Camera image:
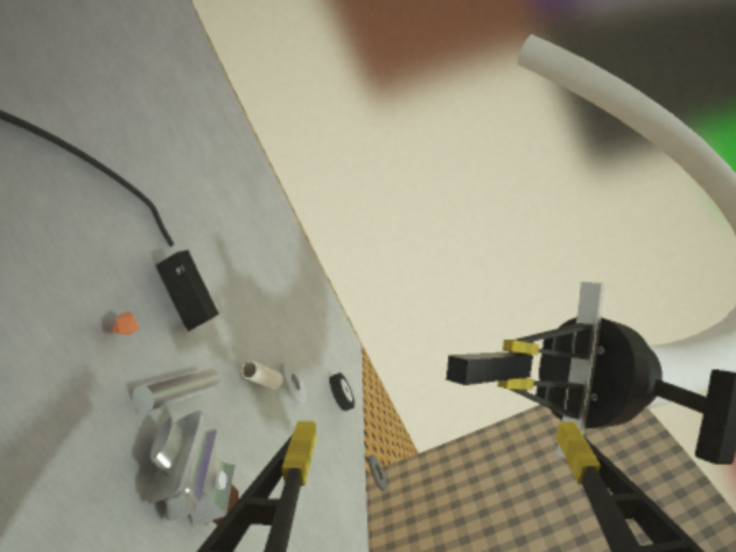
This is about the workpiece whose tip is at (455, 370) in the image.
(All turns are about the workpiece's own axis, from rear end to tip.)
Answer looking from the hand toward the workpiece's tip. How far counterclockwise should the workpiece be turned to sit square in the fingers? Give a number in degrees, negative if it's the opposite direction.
-3
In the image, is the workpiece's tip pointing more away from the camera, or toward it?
Toward
